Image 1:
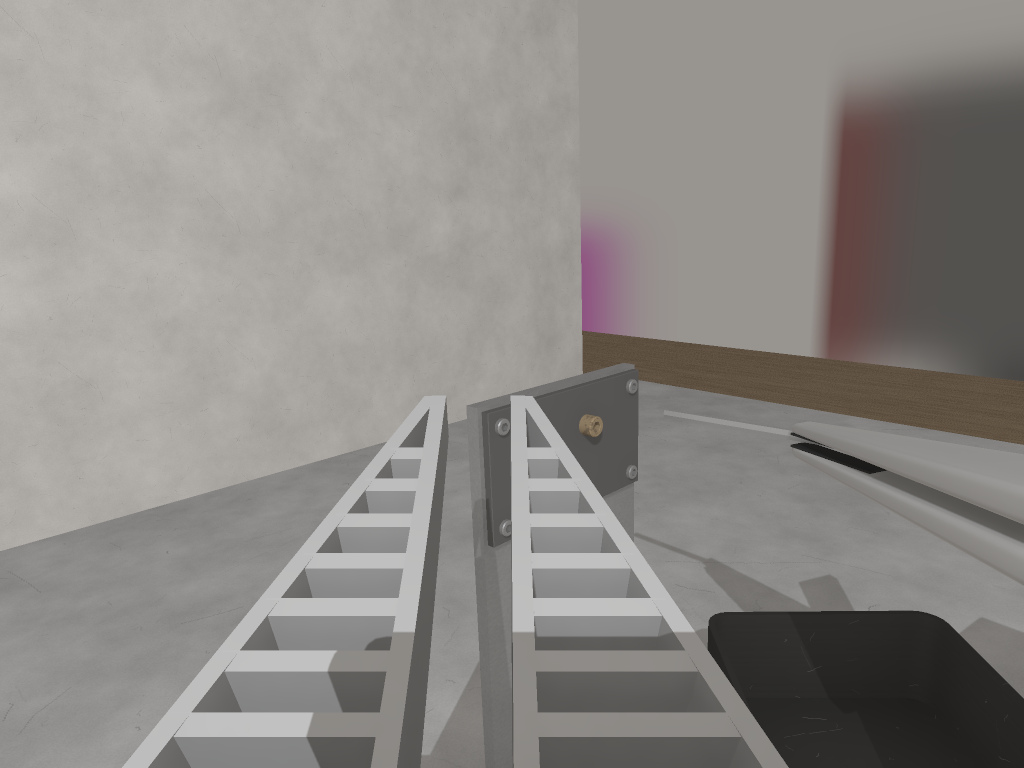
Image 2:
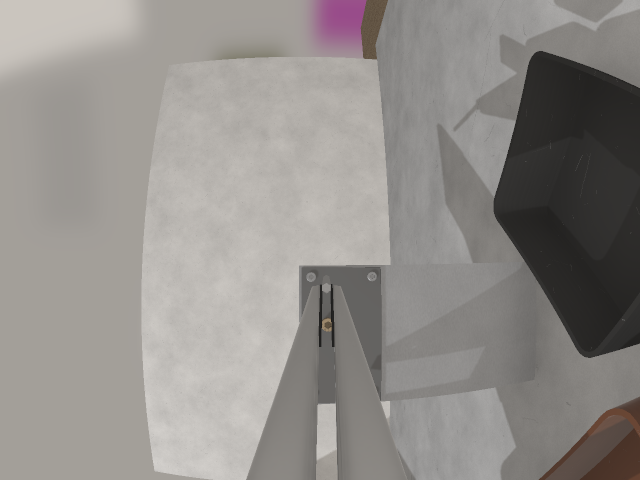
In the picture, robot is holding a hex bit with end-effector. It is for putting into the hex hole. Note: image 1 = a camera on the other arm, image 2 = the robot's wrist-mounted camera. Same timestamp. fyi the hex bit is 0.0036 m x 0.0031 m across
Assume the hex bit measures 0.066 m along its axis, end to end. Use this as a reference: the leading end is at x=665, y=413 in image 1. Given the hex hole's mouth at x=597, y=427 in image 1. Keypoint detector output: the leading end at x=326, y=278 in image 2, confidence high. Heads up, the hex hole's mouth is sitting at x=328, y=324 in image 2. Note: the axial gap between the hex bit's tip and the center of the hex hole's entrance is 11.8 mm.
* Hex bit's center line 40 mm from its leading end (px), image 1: x=762, y=429
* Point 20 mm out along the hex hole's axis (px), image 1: x=642, y=437
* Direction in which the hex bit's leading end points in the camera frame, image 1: [-0.62, -0.10, 0.78]
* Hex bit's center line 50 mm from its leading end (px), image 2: x=326, y=284
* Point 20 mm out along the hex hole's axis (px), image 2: x=330, y=328
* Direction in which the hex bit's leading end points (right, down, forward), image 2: [0.02, 0.06, 1.00]
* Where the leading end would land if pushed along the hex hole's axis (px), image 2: x=325, y=279
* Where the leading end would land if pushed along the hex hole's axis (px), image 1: x=639, y=408
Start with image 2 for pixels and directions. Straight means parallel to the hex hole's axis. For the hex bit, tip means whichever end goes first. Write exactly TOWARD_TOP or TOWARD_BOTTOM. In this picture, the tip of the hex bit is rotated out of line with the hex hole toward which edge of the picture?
TOWARD_TOP
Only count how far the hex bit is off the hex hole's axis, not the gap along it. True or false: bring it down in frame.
True
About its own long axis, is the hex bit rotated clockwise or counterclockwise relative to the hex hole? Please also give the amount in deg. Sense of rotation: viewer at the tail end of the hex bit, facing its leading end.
Unclear from this view: somewhere between 29 degrees clockwise and 7 degrees counterclockwise. A closer look or another angle would help.
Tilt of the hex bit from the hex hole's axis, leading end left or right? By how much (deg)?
Right, 3 degrees
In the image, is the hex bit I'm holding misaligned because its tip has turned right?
Yes
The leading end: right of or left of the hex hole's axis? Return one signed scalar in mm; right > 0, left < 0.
-2
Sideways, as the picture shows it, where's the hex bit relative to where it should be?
Too far left
